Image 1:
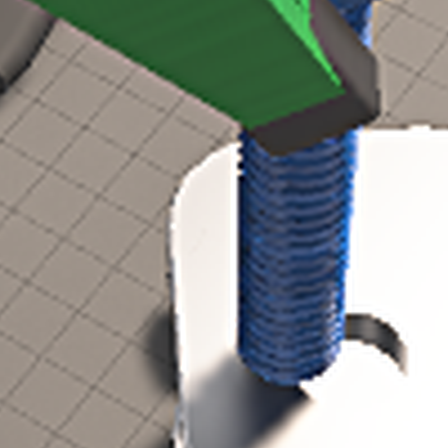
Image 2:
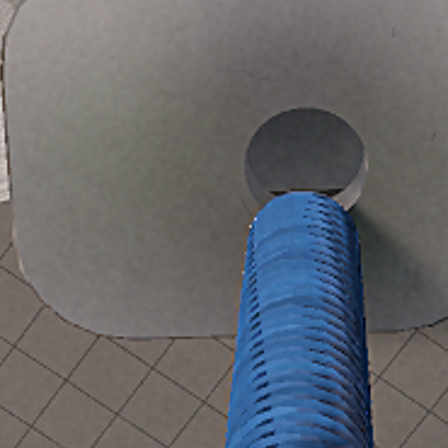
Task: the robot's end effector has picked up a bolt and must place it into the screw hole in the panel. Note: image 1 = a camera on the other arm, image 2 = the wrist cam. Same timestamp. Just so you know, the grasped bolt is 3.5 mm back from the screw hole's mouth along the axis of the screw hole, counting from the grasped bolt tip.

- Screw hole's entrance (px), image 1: (351, 359)
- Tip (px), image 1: (288, 342)
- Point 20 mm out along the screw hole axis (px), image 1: (361, 259)
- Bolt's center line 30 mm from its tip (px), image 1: (297, 178)
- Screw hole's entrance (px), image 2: (305, 166)
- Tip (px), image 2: (303, 241)
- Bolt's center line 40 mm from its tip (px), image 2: (300, 414)
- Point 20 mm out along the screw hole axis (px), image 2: (308, 234)
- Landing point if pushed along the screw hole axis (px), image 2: (302, 230)
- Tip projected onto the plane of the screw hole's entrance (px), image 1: (287, 359)
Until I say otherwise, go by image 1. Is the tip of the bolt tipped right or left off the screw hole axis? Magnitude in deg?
0°
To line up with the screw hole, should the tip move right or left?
Right
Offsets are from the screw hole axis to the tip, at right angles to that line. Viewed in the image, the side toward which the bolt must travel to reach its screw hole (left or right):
Right
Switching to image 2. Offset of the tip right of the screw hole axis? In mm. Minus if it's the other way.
-0.5
